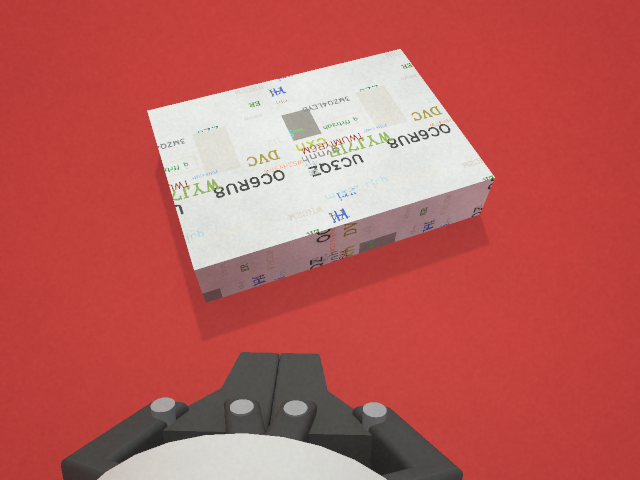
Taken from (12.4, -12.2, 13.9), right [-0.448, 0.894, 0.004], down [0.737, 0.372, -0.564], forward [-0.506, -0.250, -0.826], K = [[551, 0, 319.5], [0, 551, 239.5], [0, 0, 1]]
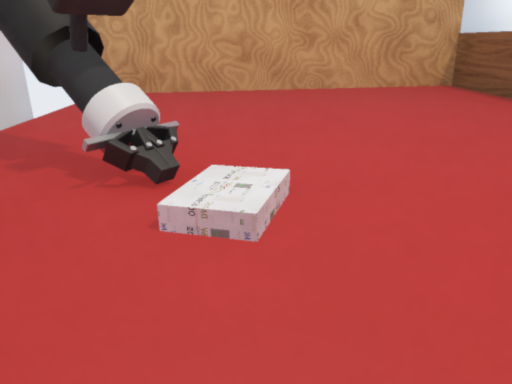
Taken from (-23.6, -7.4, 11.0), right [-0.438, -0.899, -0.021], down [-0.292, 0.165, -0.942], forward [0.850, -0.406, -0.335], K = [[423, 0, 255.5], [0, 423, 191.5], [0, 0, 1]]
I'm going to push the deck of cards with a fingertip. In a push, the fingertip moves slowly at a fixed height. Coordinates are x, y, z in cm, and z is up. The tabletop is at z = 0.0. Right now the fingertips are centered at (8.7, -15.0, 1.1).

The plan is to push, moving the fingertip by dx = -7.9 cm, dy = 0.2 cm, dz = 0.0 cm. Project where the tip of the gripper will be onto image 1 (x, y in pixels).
(407, 166)

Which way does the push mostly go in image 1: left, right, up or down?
up

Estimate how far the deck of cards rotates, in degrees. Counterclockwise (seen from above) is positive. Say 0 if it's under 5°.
26
